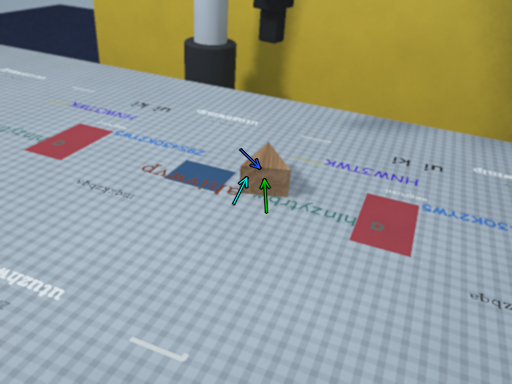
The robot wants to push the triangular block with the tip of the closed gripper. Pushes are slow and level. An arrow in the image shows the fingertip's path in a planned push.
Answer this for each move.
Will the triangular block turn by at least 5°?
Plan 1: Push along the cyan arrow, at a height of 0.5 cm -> Yes
